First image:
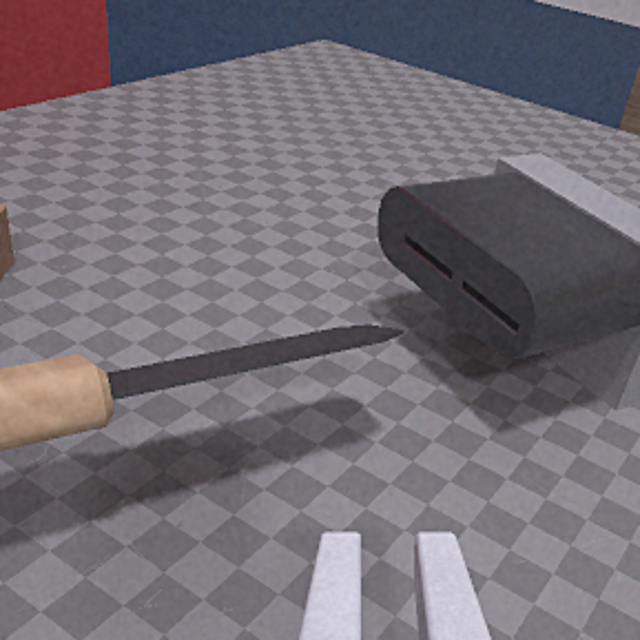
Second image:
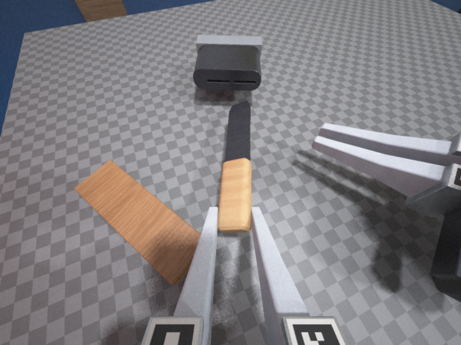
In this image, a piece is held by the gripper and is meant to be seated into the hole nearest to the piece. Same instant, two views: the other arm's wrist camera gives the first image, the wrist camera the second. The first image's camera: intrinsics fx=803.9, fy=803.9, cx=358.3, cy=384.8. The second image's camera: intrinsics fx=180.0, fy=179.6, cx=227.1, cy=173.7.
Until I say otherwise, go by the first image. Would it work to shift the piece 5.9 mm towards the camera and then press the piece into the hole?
Not yet. Roll the piece 26° clockwise, as seen from its rear end. Then make that move, and push it straight in.
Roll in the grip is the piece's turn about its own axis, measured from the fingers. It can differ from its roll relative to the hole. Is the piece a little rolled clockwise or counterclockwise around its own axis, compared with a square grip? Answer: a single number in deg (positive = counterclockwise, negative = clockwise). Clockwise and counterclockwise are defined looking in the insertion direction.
+26
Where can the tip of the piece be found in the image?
[386, 328]
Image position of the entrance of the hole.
[487, 306]
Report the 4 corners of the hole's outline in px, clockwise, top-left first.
[461, 280], [517, 325], [515, 332], [460, 288]
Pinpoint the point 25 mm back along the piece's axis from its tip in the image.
[299, 346]
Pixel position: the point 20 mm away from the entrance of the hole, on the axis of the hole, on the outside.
[427, 319]
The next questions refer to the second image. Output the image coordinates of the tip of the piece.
[239, 103]
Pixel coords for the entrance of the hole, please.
[244, 82]
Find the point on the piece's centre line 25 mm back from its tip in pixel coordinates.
[239, 120]
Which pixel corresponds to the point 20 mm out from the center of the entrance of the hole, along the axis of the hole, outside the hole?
[244, 94]
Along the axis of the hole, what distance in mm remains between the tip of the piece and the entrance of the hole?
28.9 mm
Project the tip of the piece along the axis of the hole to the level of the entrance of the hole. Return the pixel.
[240, 85]
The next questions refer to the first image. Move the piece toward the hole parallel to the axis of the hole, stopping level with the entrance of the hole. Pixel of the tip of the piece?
[474, 309]
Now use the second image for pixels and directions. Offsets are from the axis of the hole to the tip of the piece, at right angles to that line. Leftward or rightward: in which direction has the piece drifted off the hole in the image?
Leftward
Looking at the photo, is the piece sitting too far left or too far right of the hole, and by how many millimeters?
Too far left, 4.8 mm
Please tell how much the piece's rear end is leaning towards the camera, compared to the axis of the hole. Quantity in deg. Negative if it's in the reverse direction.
0
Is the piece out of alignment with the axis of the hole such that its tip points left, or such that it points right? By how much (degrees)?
1° right
